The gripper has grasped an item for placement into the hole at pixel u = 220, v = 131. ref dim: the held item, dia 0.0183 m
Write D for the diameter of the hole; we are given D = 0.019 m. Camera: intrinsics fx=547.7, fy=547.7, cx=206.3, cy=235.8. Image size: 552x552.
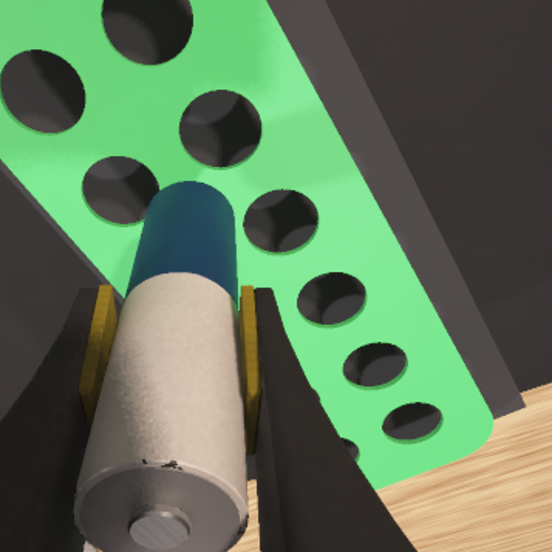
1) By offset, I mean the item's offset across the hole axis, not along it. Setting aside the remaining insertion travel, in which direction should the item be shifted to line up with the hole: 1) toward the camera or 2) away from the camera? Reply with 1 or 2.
1
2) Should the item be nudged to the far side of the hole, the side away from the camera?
No
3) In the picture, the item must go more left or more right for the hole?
More right
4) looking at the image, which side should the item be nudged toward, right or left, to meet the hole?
right
